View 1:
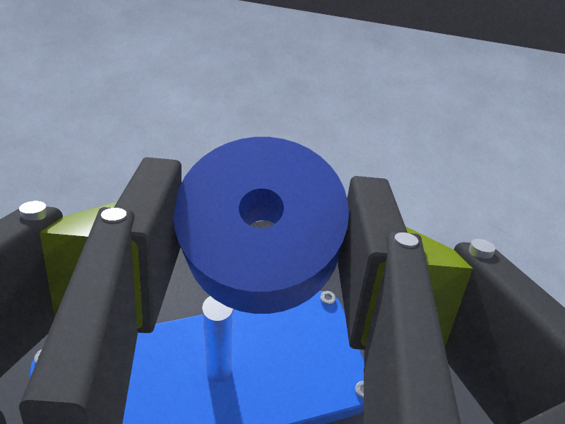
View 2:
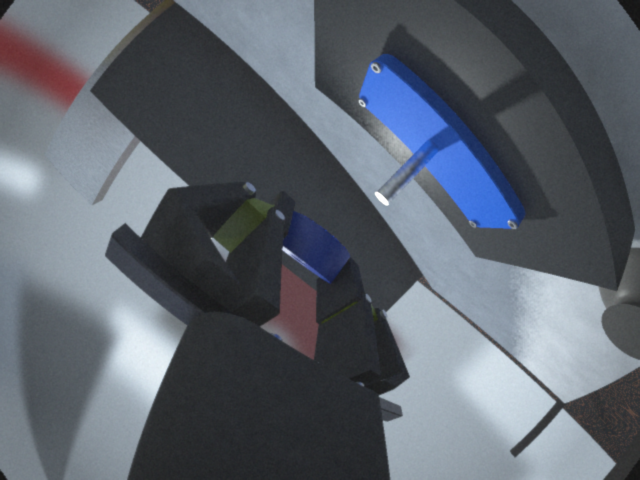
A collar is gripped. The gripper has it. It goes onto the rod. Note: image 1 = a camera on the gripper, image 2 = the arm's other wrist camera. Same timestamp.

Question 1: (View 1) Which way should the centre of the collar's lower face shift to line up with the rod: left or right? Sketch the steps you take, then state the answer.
Leading end at (263, 238), rod at (217, 307)
Gap along the axis ≈ 39.5 mm
Pushed straight on, it lands at (256, 313)
Its miss has a component of 38.6 px right
Scale that way ≈ 3.09 px/mm
Offset = 38.6 / 3.09 = 12.5 mm
Final answer: left
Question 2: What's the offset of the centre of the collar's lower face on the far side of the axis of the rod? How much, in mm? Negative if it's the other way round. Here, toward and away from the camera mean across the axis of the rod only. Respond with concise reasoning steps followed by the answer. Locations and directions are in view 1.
View 1: leading end at (263, 238), rod at (217, 307)
View 2: leading end at (317, 234), rod at (381, 198)
Let g be the gap along the axis, d the offset away from view 1's camera, and s the offset to the right in view 1
s ≈ 12.5 mm
In view 1 it looks 17.4 mm out along the axis: 0.51 g + 0.86 d - 0.06 s = 17.4
In view 2 it looks 36.3 mm out along the axis: 0.96 g + 0.25 d - 0.1 s = 36.3
Solving: g = 39.8 mm, d = -2.5 mm
Final answer: -2.5
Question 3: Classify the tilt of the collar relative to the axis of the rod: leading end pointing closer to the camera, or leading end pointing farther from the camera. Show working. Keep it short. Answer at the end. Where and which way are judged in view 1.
Leading end at (263, 238)
10 mm back along its center line: (262, 221)
If it were straight, that would be at (265, 213)
The difference has a component of 7.0 px closer to the camera
At about 3.05 px/mm, that's 7.0 / 3.05 = 2.3 mm
Its rear end leans asin(2.3 / 10) = 13° that way, so its leading end points farther from the camera
Final answer: farther
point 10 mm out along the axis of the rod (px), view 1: (217, 290)
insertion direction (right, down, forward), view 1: [-0.09, 0.66, 0.75]
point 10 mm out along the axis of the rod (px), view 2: (369, 211)
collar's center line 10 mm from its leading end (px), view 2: (306, 249)
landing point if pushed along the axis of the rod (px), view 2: (369, 182)
